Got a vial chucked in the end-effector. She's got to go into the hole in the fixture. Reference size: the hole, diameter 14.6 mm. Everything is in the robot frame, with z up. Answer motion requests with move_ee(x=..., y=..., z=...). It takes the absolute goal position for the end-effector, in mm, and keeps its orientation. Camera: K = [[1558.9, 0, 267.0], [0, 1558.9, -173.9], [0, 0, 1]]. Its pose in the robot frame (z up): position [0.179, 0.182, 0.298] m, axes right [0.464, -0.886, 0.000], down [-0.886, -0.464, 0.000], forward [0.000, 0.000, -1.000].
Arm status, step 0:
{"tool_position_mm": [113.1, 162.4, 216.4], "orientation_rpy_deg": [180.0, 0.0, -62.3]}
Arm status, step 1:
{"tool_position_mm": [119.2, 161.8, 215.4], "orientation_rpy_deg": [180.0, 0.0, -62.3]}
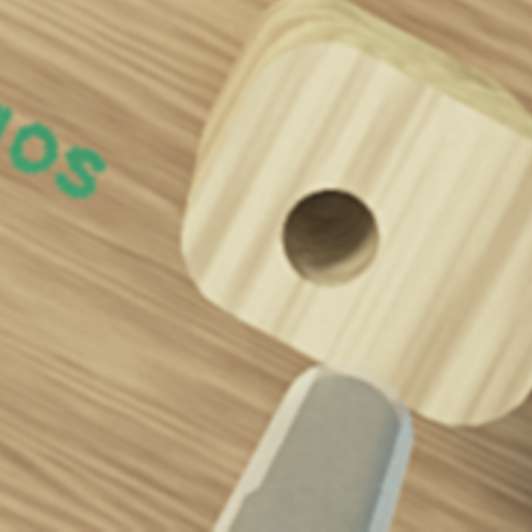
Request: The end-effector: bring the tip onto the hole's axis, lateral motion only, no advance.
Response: move_ee(x=121.7, y=162.0, z=215.4)
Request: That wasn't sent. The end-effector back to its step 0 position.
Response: move_ee(x=113.1, y=162.4, z=216.4)
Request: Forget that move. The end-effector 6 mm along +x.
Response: move_ee(x=125.2, y=161.8, z=215.4)
